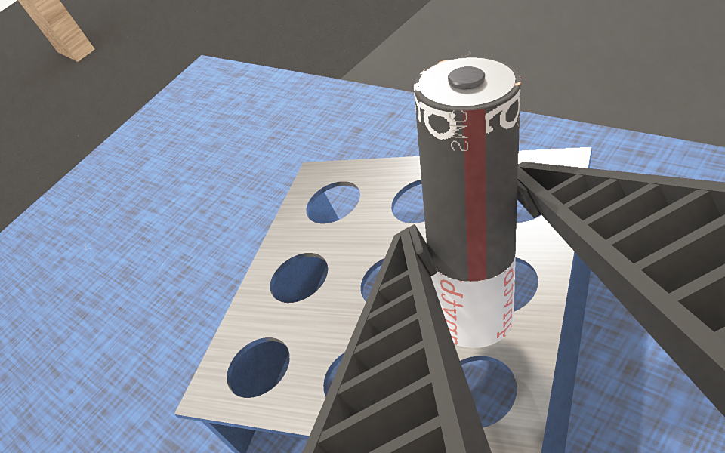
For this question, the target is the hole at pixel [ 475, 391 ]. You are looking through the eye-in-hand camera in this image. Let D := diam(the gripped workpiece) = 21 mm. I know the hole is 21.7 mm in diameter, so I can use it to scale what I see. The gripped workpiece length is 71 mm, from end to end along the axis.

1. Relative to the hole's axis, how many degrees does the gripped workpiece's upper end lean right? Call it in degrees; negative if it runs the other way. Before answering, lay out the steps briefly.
Lower end at [472, 317]
50 mm back along its center line: [468, 162]
If it were straight, that would be at [416, 183]
The difference has a component of 56.2 px right
At about 4.67 px/mm, that's 56.2 / 4.67 = 12.0 mm
Its upper end leans asin(12.0 / 50) = 14° that way, so its lower end points left
=> 14

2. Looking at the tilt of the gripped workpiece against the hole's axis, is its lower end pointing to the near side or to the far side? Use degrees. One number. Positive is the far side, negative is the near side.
-1

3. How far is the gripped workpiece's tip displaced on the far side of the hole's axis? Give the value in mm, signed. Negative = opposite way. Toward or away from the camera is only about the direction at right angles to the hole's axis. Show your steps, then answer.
Lower end at [472, 317], hole at [475, 391]
Gap along the axis ≈ 14.4 mm
Pushed straight in, it lands at [485, 347]
Its miss has a component of 36.5 px to the far side
Scale that way ≈ 3.16 px/mm
Offset = 36.5 / 3.16 = 11.6 mm
=> 11.6
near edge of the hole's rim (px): [490, 425]
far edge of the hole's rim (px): [462, 359]
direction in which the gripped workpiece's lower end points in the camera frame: [0.12, 0.75, 0.65]
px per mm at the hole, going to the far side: 3.3
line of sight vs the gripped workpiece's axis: 42°
